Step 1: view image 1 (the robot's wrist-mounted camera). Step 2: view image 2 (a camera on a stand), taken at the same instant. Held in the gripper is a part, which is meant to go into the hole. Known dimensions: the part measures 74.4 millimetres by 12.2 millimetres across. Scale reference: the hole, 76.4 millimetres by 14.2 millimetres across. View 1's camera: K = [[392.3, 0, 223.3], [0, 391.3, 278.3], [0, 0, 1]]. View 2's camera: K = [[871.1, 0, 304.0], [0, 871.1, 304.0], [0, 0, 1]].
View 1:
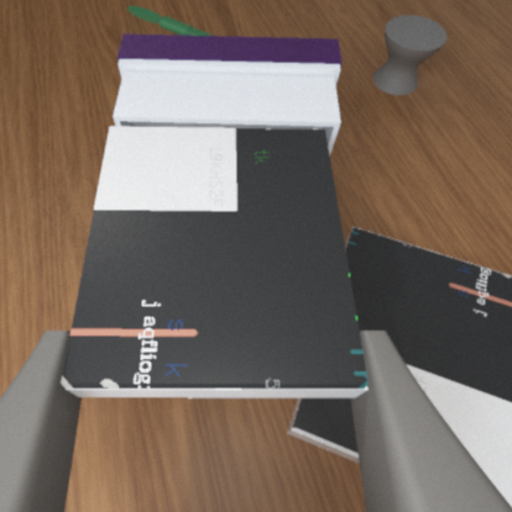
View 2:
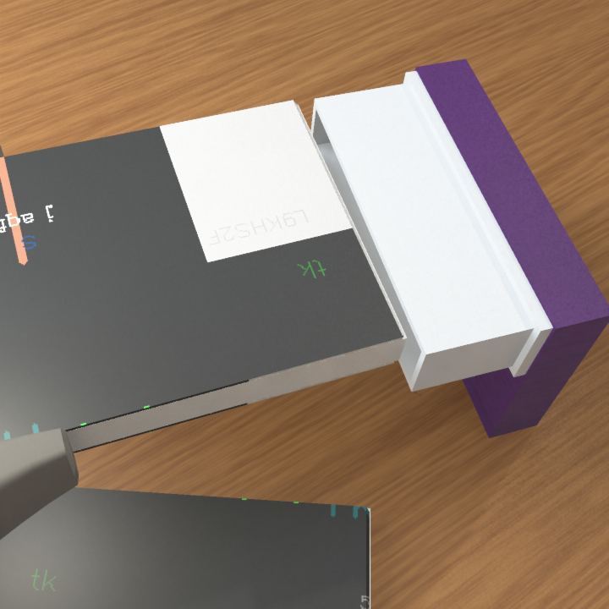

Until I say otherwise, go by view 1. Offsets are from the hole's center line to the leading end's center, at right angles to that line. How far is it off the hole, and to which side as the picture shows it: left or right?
3 mm to the left
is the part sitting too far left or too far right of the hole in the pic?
too far left
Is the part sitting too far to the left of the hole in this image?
Yes
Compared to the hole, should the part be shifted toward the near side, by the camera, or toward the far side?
Toward the far side, 3 mm.
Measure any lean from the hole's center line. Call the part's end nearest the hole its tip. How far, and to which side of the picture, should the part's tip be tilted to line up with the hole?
2° to the right
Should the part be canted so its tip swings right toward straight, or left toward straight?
Right
